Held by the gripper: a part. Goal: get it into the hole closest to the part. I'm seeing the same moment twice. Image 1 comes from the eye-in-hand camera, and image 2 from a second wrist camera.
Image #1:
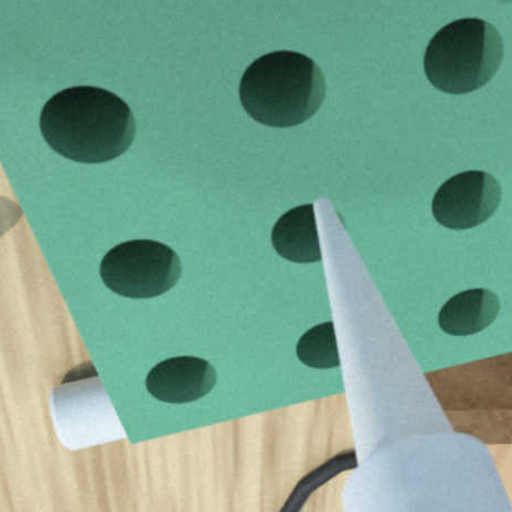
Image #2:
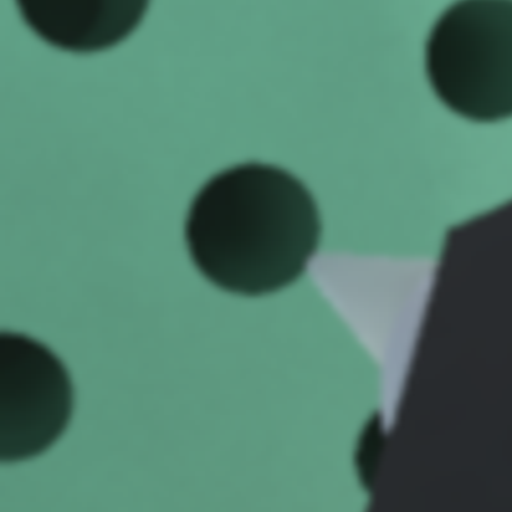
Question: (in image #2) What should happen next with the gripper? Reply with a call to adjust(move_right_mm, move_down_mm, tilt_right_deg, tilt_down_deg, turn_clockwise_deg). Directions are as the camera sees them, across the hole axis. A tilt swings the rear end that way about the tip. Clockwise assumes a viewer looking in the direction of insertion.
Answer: adjust(0.0, 0.1, 0, 0, 0)
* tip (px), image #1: (322, 204)
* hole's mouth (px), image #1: (283, 90)
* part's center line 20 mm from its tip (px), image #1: (365, 329)
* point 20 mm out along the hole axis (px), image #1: (315, 187)
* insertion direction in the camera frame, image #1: [-0.30, -0.73, 0.61]
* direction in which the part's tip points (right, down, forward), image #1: [-0.31, -0.73, 0.61]
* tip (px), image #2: (321, 266)
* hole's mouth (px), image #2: (253, 229)
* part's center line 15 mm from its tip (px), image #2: (383, 299)
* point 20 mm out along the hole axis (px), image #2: (311, 261)
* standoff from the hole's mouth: 2.3 cm
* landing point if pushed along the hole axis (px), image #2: (253, 228)
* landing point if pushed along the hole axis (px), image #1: (283, 90)
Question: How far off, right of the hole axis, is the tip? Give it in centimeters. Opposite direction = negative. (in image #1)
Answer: 0.0
